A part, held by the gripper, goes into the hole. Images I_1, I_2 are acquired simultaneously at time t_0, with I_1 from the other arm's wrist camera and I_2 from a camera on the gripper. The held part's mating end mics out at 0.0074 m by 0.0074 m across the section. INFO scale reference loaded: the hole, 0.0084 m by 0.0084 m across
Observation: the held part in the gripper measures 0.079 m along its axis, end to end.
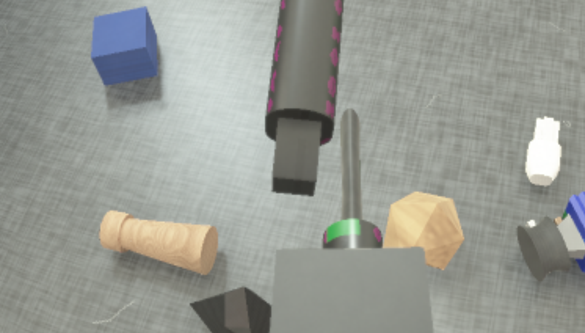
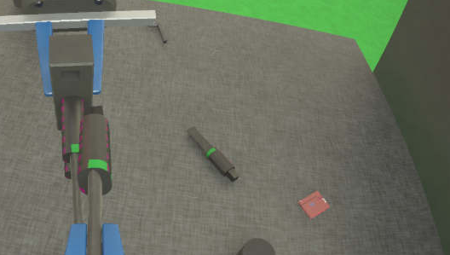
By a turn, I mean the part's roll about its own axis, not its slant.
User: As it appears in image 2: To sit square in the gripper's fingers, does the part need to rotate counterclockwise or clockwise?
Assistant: Clockwise
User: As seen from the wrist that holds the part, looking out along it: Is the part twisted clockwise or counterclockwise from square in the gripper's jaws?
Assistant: Counterclockwise
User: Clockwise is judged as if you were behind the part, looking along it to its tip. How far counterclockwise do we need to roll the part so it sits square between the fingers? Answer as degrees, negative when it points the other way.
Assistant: -7
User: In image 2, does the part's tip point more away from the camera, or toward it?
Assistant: Away
